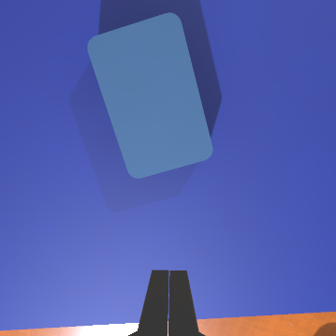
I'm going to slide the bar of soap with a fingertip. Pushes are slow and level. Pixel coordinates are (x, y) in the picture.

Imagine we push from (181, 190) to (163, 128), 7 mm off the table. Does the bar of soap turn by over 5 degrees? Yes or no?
No
